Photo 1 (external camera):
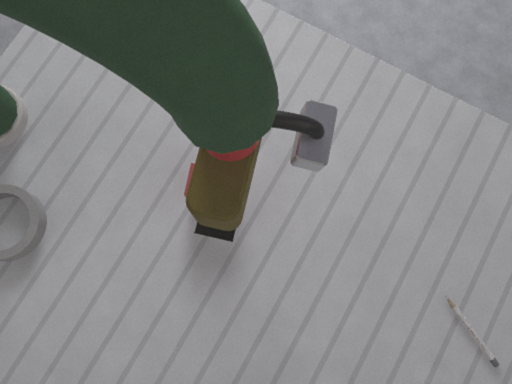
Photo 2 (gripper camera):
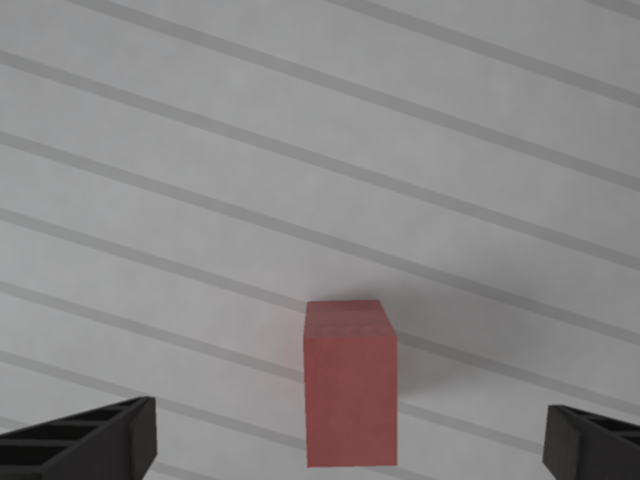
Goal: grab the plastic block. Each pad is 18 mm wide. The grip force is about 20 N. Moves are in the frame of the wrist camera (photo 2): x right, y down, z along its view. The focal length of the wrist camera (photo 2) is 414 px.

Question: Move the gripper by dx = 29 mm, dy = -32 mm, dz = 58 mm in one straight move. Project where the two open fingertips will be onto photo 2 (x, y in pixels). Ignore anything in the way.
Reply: [280, 288] and [539, 294]

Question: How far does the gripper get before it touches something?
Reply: All the way
